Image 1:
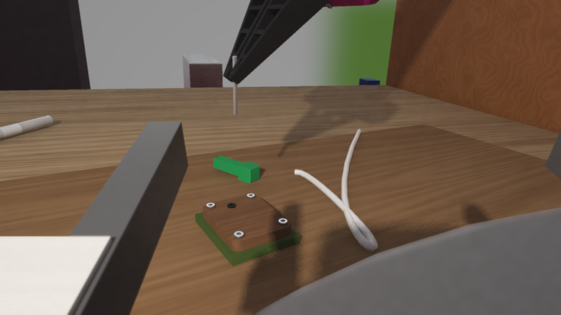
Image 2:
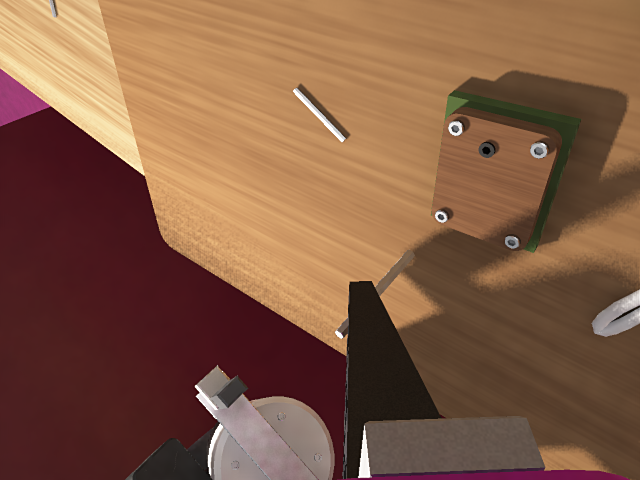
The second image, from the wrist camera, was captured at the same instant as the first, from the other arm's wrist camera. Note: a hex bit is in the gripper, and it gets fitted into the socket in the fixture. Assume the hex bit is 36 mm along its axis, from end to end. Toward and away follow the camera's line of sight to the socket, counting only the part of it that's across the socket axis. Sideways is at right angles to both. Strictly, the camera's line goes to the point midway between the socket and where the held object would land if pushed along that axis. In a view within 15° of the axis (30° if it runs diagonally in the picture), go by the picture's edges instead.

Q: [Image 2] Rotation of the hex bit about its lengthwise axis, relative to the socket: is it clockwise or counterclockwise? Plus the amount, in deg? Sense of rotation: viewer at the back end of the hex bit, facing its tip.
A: Can't tell exactly from this view: probably between 8° clockwise and 25° counterclockwise. I'd look again from closer, or from another side.
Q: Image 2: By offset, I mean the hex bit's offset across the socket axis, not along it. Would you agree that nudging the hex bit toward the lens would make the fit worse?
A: No
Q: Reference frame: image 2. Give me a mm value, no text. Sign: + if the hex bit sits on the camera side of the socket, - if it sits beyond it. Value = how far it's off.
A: -2
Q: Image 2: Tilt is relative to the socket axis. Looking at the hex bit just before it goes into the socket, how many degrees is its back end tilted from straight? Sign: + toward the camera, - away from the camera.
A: -5°
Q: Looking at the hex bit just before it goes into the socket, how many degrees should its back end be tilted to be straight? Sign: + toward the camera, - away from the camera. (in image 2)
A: +5°
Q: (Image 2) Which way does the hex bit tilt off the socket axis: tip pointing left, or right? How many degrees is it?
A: 1° right
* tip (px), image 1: [235, 114]
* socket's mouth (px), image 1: [231, 204]
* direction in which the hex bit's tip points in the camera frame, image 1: [-0.03, 0.91, 0.42]
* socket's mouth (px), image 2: [486, 150]
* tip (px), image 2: [410, 253]
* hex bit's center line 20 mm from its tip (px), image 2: [373, 295]
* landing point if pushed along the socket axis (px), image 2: [490, 159]
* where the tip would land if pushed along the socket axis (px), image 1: [236, 206]
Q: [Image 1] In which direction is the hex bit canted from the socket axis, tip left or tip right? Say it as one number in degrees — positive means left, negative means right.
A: -1
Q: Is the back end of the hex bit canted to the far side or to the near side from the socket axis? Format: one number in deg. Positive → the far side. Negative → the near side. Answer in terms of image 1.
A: -5
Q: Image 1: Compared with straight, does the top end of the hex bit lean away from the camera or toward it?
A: toward
